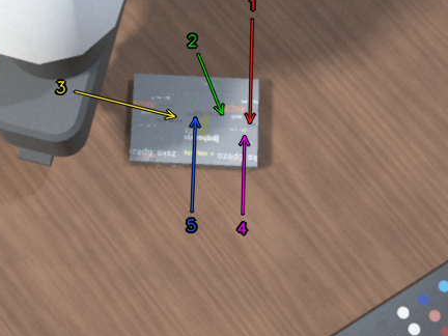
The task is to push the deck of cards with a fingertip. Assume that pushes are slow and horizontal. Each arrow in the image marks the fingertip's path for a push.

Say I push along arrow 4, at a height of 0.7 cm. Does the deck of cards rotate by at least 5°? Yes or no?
Yes
